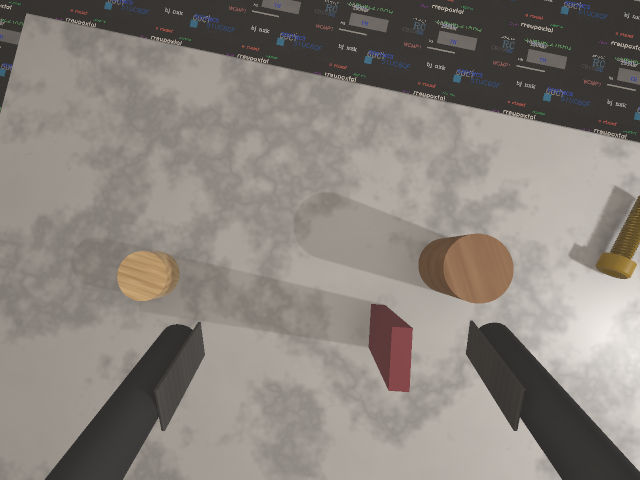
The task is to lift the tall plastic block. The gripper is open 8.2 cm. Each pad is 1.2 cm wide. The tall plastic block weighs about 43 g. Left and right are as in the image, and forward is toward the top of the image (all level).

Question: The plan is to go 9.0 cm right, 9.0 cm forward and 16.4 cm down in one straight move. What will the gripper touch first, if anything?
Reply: Nothing
